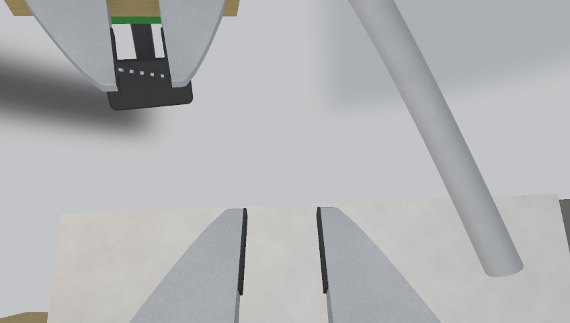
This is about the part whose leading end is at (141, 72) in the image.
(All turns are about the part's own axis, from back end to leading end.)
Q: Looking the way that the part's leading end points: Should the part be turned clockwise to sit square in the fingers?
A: yes

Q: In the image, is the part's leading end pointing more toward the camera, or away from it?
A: toward

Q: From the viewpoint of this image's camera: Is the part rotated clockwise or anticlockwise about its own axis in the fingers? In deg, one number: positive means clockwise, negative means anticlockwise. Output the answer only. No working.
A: 12

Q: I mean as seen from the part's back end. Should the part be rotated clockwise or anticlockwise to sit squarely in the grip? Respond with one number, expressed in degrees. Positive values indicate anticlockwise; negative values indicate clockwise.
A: -12

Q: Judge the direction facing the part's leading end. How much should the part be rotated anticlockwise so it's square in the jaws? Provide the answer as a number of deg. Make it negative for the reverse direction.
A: 12
